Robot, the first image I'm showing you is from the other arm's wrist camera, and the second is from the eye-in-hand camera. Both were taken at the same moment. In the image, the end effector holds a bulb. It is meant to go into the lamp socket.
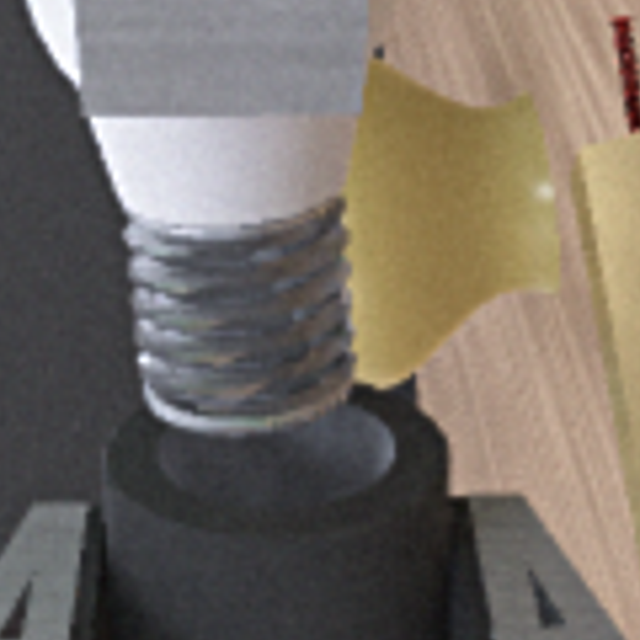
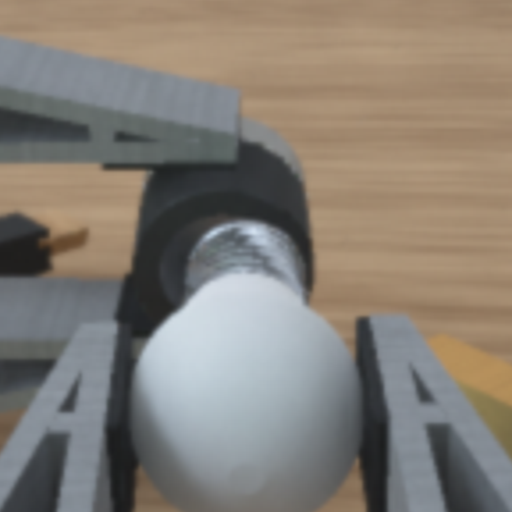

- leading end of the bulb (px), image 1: (250, 387)
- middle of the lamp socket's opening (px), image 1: (275, 447)
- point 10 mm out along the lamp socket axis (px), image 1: (272, 328)
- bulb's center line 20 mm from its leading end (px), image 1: (229, 144)
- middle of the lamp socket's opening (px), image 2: (223, 272)
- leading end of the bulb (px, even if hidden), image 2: (245, 272)
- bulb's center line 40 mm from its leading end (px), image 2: (246, 435)
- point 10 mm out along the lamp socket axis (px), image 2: (222, 308)
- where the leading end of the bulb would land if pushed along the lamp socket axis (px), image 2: (245, 260)
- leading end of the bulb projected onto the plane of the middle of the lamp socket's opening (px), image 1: (251, 427)

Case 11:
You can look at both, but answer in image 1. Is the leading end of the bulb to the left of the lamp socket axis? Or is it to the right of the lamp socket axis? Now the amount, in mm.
left, 2 mm

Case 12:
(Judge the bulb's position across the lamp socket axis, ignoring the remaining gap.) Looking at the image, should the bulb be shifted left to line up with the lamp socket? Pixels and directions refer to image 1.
No

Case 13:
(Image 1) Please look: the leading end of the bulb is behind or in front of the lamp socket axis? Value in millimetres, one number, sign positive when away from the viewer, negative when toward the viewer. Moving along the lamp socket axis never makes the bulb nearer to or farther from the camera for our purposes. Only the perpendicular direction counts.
+3

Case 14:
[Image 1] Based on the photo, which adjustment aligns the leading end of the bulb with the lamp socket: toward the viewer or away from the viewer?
toward

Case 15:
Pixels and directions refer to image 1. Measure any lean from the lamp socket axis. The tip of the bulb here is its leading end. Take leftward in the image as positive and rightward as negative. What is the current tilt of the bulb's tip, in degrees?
-3°

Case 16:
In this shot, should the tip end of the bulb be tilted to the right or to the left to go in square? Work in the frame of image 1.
It should be tilted to the left.

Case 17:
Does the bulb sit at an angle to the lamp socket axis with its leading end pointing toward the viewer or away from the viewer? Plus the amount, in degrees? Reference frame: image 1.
0 deg

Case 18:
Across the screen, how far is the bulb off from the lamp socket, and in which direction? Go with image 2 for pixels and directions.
3 mm to the right
